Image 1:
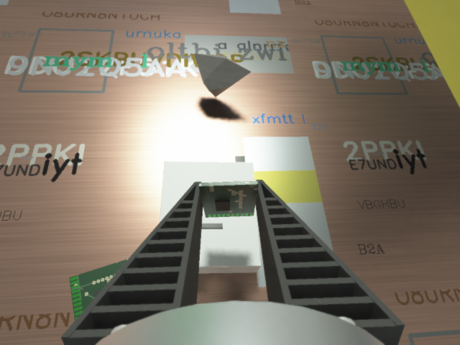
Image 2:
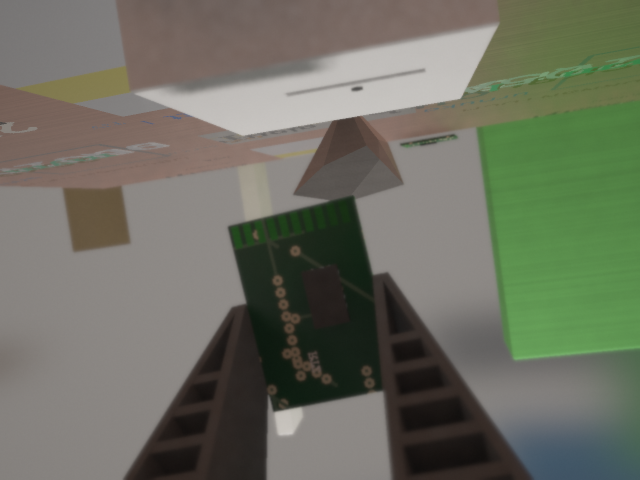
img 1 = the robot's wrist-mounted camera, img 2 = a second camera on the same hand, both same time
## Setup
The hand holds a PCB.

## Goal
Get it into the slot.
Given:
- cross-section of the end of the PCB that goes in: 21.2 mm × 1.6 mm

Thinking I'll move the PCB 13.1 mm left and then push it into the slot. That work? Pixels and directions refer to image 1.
Not yet. Swing the PCB's tail end 5 degrees right, pivoting on its leading end. Then make that move, and slide it straight in.
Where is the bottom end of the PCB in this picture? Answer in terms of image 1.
(229, 215)
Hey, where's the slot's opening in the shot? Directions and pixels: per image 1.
(199, 226)
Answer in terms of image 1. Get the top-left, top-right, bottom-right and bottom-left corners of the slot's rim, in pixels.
(176, 223), (222, 223), (222, 228), (176, 229)
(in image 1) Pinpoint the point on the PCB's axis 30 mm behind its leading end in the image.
(228, 185)
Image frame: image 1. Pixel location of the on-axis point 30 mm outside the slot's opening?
(199, 202)
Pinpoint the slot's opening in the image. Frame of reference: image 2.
(354, 82)
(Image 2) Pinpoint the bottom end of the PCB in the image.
(290, 210)
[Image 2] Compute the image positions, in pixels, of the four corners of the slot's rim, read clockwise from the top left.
(284, 93), (425, 68), (425, 72), (287, 96)
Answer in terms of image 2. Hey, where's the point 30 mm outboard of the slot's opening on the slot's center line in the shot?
(381, 269)
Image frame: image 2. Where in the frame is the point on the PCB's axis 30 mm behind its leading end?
(333, 390)
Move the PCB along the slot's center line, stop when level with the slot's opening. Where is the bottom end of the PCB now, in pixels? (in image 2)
(273, 95)
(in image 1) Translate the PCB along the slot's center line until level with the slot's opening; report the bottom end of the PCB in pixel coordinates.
(226, 228)
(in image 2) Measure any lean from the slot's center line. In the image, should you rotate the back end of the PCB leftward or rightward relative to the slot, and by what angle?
Leftward, 5°
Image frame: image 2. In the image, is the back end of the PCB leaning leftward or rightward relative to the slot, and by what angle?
Rightward, 5°
